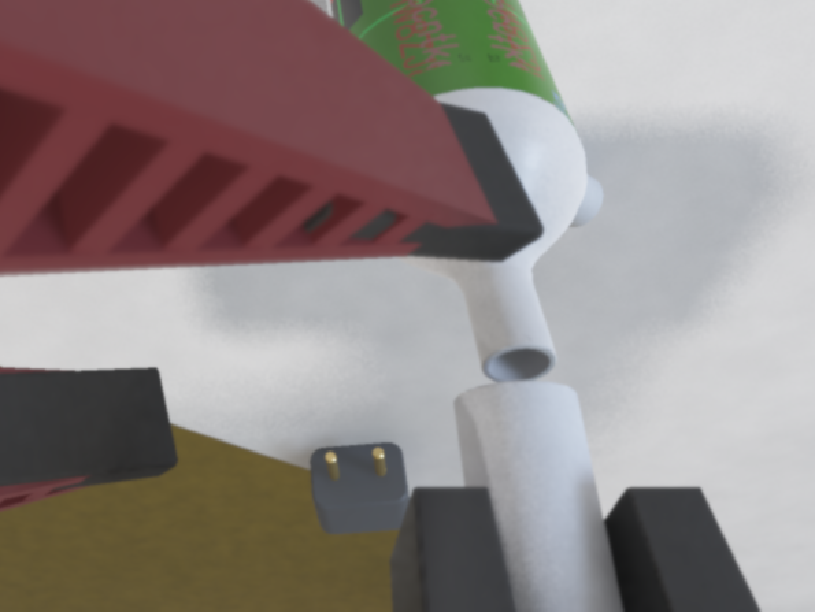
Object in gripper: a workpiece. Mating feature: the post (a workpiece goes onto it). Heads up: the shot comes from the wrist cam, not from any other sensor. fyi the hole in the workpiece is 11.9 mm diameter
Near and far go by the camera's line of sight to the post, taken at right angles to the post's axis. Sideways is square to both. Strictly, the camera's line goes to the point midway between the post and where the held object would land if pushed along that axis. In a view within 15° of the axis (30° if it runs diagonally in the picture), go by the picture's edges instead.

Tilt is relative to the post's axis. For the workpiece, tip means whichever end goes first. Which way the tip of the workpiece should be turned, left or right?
It should be turned to the left.
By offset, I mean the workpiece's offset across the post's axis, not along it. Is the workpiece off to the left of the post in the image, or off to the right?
It's off to the left.
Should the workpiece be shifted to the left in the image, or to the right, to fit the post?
It should be shifted to the right.
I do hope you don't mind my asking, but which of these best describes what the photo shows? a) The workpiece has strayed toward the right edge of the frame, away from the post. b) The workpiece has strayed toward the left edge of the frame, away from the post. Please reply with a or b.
b
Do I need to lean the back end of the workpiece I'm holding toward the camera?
Yes.
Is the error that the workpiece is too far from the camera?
Yes
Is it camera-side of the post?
No.
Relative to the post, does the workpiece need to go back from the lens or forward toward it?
Forward toward the lens, 0.8 mm.
